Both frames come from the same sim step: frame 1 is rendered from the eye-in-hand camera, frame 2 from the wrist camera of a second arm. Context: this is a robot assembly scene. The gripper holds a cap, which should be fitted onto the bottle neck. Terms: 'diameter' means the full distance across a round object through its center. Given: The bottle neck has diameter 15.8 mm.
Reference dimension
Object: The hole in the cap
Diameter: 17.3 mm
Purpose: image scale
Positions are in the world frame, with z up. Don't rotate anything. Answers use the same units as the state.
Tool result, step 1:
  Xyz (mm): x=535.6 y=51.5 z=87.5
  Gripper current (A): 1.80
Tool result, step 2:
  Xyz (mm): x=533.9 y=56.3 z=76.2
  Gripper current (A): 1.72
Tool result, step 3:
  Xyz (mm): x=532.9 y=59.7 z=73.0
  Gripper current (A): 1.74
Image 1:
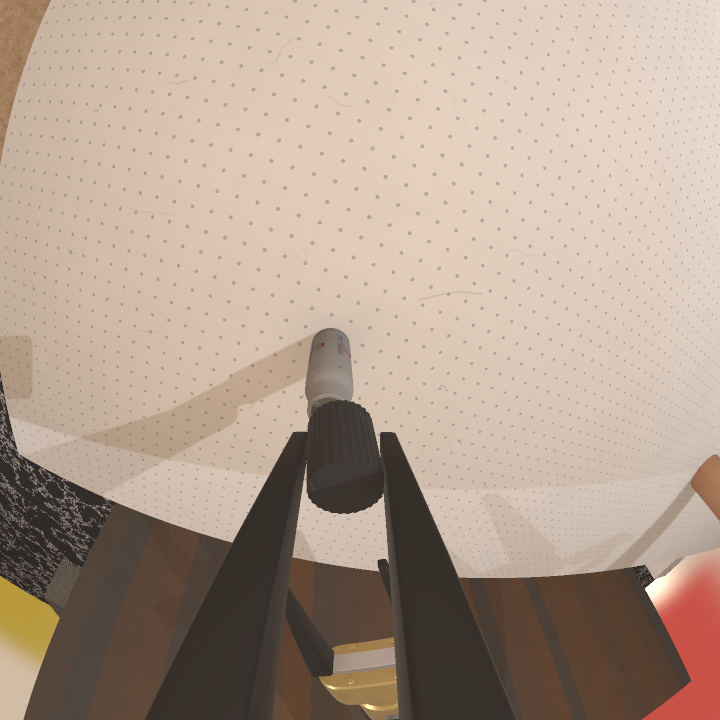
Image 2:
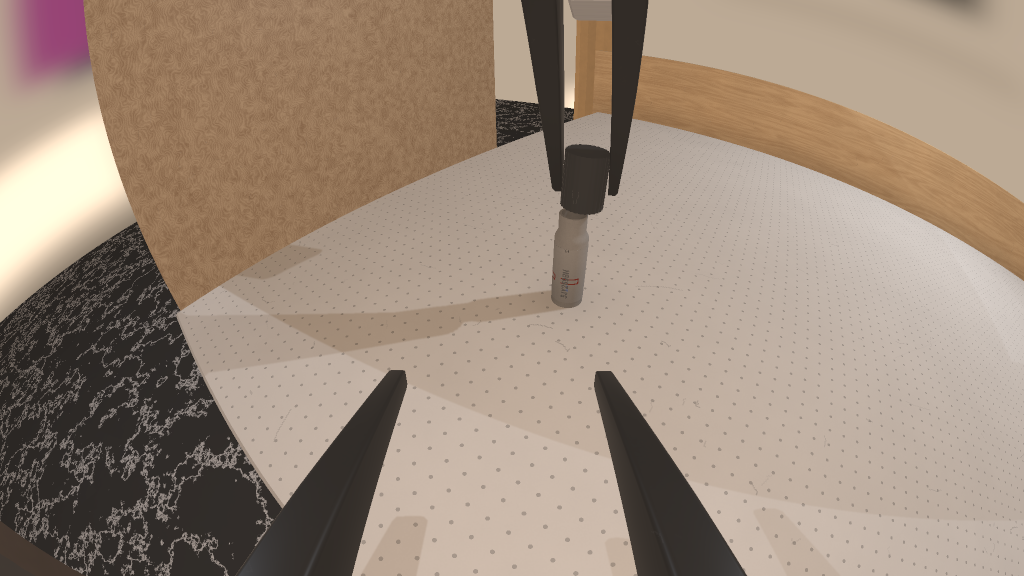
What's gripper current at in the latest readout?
1.74 A
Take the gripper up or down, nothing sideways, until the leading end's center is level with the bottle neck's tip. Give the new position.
x=532.9 y=59.7 z=66.6
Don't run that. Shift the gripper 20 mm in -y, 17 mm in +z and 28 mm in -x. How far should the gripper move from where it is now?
x=-28.0 y=-20.0 z=17.0
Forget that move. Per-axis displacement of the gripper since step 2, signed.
x=-1.0 y=3.4 z=-3.2
